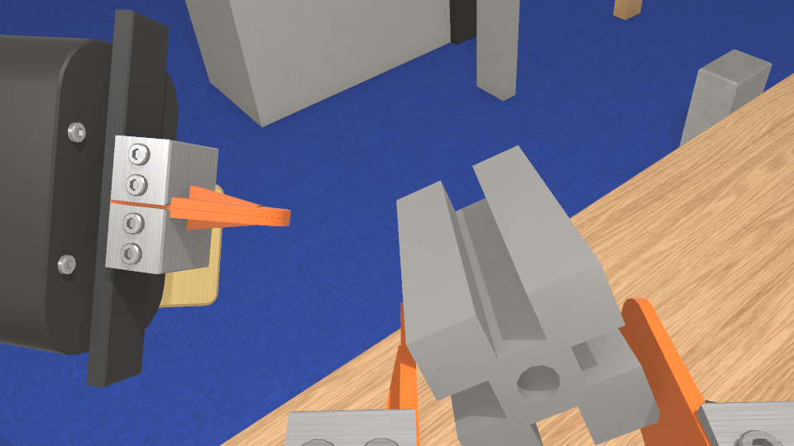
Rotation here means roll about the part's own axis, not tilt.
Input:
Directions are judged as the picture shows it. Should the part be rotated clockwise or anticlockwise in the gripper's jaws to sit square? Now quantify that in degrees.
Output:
24° clockwise
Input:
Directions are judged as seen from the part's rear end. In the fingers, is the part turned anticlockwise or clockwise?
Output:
anticlockwise
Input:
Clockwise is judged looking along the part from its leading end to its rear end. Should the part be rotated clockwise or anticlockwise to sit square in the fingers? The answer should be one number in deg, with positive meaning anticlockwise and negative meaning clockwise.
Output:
24
